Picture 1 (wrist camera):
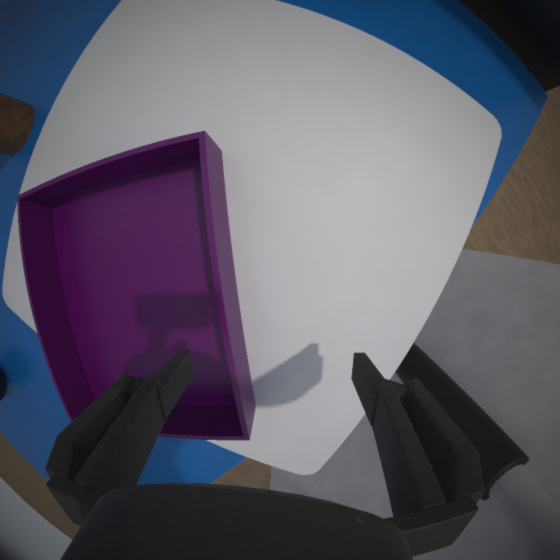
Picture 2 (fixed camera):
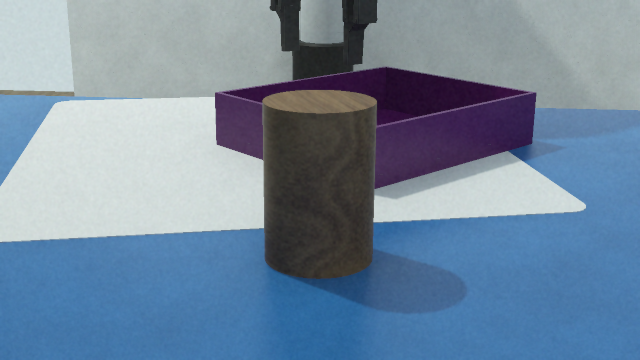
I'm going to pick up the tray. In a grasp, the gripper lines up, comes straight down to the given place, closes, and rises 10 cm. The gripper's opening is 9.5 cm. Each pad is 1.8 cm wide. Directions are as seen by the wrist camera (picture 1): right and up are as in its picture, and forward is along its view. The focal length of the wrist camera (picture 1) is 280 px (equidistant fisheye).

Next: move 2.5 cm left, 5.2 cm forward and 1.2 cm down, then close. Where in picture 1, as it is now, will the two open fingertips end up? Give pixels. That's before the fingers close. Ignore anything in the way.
(182, 357) and (302, 361)

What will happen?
It's held firmly, and lifts cleanly.
